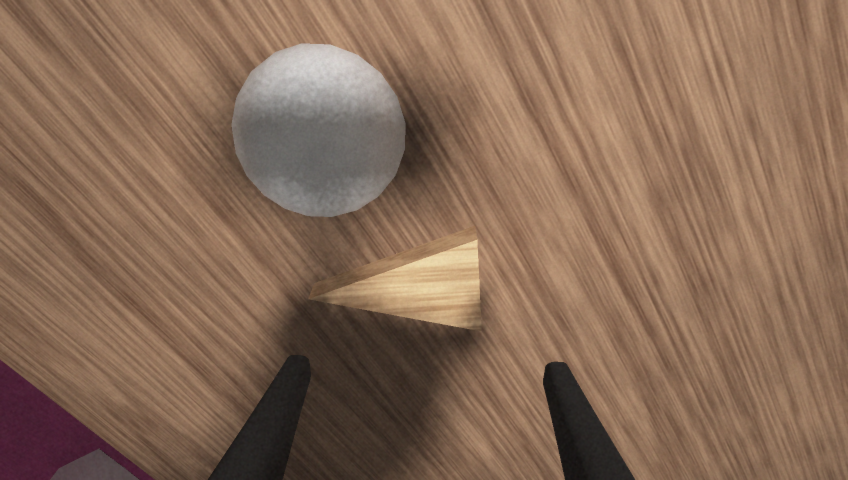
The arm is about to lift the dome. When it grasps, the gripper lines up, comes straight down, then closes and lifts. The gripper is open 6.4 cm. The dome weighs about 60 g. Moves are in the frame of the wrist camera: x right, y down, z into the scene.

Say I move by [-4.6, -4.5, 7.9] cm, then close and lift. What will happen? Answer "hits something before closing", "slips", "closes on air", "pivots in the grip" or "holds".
slips
